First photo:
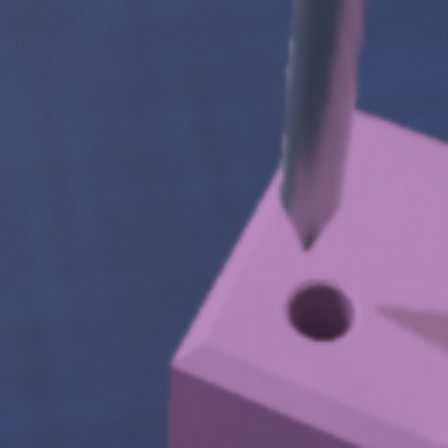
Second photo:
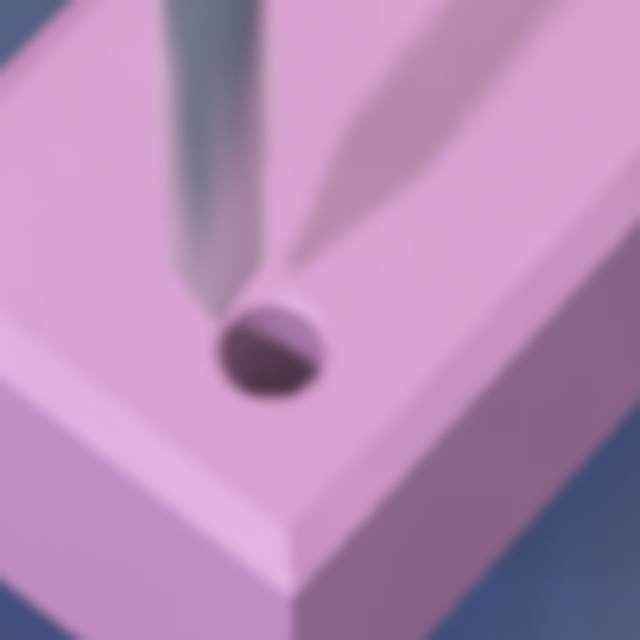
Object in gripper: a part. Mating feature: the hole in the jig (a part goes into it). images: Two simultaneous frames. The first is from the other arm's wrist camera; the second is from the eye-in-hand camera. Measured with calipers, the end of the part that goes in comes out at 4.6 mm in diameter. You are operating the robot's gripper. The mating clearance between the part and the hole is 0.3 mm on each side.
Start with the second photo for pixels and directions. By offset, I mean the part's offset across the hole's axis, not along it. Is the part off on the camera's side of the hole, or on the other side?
the camera's side
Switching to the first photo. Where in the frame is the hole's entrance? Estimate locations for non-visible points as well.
[322, 310]
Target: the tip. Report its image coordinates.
[306, 247]
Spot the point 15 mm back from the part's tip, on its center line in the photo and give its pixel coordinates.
[318, 127]
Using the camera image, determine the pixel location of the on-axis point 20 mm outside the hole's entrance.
[346, 157]
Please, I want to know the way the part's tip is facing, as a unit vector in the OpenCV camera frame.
[0.03, 0.53, 0.85]
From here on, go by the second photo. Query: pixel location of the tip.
[215, 315]
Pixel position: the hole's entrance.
[272, 348]
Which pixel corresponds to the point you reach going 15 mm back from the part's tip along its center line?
[214, 160]
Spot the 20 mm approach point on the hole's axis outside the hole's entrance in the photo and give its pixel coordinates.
[278, 138]
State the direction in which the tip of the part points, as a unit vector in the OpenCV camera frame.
[-0.05, 0.31, 0.95]
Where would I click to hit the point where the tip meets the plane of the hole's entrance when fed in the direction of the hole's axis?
[215, 365]
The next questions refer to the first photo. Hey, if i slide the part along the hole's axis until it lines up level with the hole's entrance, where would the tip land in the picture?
[301, 284]
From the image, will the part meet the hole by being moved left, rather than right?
No
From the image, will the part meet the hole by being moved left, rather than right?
No
